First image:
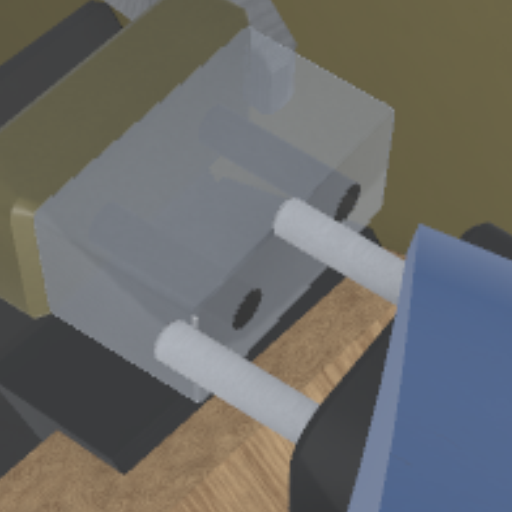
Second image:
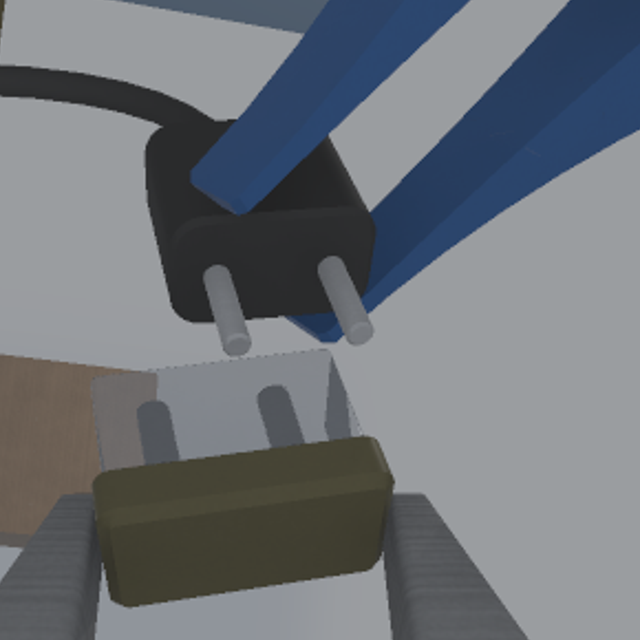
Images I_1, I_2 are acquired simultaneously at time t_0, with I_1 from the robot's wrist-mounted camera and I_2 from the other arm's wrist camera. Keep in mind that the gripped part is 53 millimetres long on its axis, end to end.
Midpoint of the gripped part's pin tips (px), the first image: (226, 273)
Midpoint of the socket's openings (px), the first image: (299, 254)
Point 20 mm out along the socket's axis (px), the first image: (451, 344)
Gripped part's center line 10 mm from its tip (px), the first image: (309, 323)
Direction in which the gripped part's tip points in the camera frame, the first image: [-0.85, -0.51, 0.14]
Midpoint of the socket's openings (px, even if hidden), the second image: (213, 405)
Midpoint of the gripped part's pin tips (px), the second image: (299, 341)
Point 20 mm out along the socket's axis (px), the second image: (193, 328)
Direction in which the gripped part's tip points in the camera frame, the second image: [0.19, 0.74, -0.64]
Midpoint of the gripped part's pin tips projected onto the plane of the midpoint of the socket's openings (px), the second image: (300, 342)
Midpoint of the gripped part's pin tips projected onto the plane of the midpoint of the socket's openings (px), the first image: (224, 272)

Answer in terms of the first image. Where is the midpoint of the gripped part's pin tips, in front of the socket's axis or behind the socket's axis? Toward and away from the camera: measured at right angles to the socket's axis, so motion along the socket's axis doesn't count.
In front

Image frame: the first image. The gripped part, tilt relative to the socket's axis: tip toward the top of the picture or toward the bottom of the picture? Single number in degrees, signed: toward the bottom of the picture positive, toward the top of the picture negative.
0

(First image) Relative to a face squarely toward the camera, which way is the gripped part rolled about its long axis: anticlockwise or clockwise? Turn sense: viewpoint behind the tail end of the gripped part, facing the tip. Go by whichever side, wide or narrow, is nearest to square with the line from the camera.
Clockwise

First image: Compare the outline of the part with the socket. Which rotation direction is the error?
Counterclockwise

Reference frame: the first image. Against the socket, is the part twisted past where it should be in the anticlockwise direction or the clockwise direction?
anticlockwise

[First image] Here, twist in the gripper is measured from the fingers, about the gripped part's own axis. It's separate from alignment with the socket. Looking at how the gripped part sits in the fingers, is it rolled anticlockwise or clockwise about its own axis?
Anticlockwise
